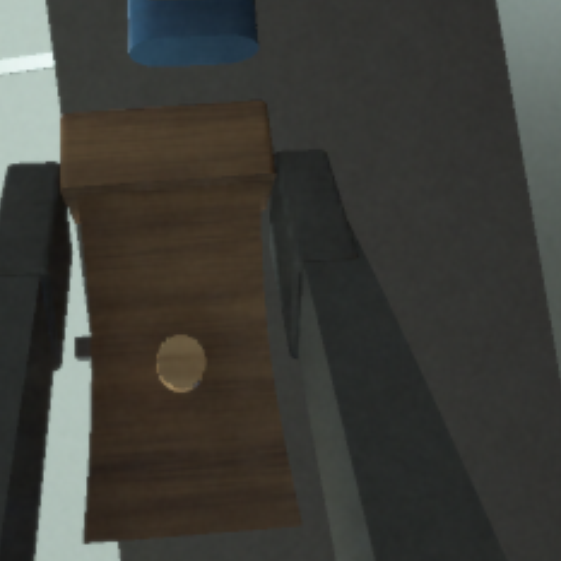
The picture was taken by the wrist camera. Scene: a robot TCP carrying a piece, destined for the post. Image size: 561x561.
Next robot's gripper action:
Shift the piece 4.8 mm right. Then guide it straight on.

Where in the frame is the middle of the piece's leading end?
(164, 130)

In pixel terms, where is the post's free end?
(194, 51)

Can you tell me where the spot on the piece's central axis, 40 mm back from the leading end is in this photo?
(186, 452)

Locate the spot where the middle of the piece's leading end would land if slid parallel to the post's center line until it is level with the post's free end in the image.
(161, 53)
